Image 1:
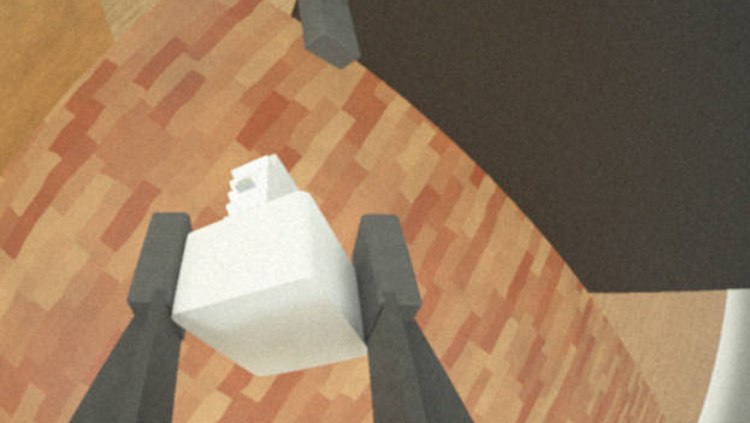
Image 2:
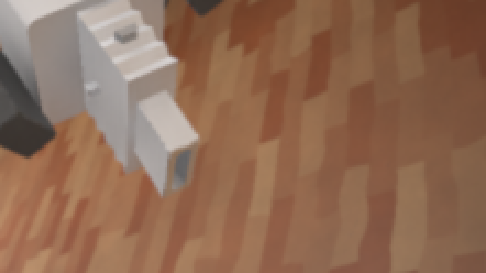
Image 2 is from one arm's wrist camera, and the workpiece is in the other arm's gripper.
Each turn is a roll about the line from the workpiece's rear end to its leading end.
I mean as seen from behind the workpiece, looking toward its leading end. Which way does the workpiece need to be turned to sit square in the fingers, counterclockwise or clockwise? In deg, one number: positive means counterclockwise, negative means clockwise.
-28.4
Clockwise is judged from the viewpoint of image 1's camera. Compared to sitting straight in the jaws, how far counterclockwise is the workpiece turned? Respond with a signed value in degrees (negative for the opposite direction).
28.4
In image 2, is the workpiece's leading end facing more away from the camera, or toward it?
Toward
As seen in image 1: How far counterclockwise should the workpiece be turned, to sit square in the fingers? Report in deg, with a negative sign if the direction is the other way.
-28.4
